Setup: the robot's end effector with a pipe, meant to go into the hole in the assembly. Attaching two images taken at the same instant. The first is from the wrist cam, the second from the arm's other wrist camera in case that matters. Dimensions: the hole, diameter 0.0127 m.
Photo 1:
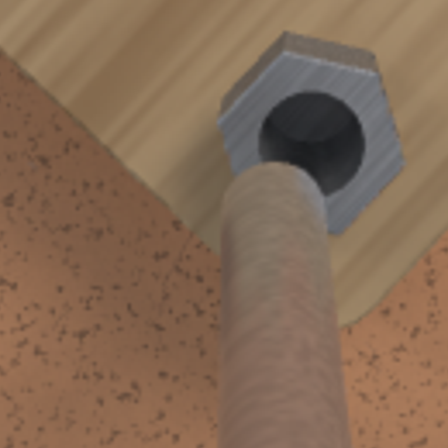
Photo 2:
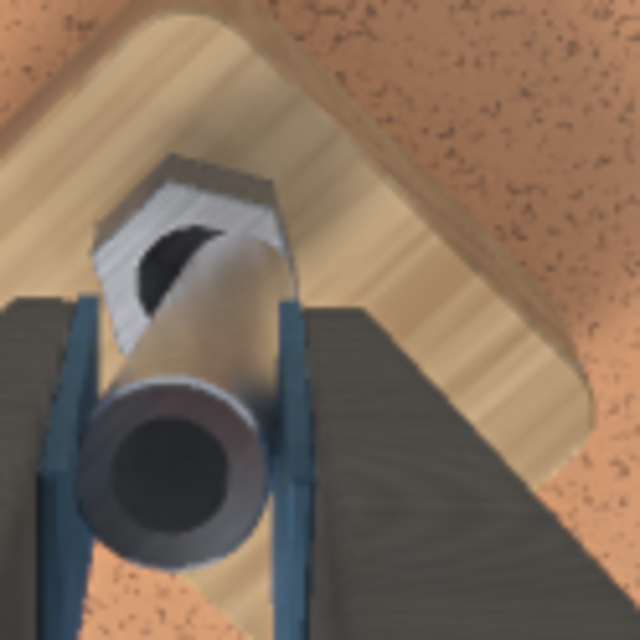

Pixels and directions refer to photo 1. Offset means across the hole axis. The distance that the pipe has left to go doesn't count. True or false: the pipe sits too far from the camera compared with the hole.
True
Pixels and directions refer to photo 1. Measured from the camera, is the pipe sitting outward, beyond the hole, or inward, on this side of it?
Outward
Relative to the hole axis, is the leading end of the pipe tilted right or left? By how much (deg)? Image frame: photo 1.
left, 3°
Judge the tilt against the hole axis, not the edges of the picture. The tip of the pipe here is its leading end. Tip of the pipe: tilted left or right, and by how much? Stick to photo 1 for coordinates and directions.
Left by 3°
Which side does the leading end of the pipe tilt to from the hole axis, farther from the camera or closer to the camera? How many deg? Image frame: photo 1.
closer, 12°
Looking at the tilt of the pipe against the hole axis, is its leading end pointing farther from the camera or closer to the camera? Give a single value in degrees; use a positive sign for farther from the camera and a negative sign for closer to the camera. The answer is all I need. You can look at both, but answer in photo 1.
-12
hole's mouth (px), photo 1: [311, 144]
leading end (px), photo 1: [272, 209]
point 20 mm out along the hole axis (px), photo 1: [313, 198]
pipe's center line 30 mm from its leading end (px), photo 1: [281, 385]
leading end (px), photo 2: [237, 289]
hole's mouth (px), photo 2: [195, 283]
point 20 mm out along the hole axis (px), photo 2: [191, 346]
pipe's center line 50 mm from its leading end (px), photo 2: [212, 359]
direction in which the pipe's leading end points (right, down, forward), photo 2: [0.06, -0.13, 0.99]
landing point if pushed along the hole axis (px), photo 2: [238, 252]
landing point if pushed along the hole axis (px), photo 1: [275, 175]
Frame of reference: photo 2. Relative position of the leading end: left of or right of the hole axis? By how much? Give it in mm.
right, 4.3 mm
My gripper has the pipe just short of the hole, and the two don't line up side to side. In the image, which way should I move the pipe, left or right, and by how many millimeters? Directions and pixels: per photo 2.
Left, 4.3 mm
